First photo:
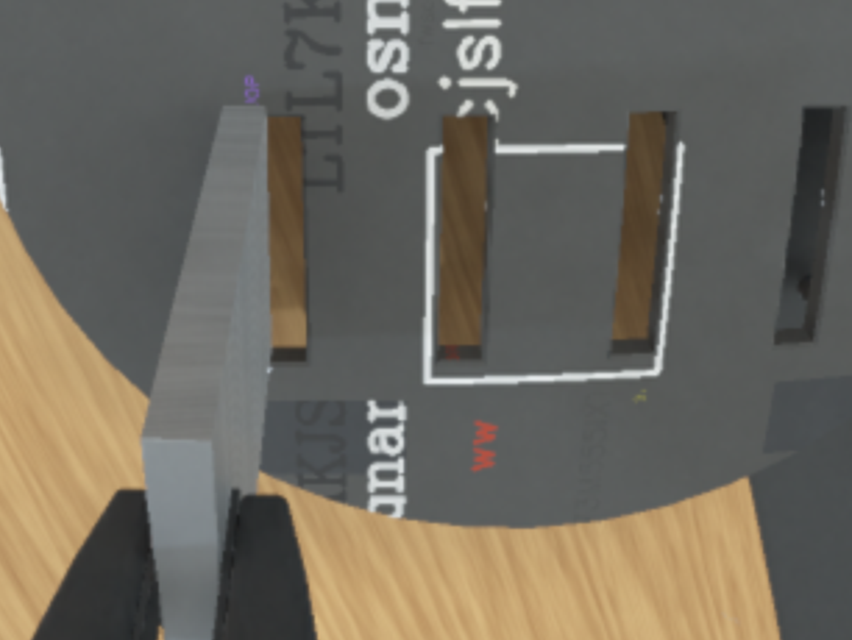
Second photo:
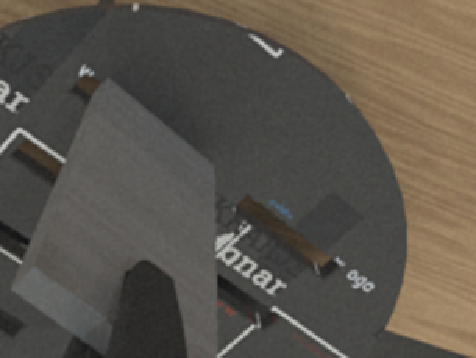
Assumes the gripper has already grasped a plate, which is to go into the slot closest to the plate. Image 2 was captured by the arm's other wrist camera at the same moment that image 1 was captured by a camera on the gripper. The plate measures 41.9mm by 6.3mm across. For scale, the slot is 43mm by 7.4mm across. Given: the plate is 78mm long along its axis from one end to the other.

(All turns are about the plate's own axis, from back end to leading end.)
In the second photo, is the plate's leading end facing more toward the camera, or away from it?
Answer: Away
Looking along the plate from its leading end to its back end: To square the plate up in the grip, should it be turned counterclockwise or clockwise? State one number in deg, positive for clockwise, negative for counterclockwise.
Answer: 0
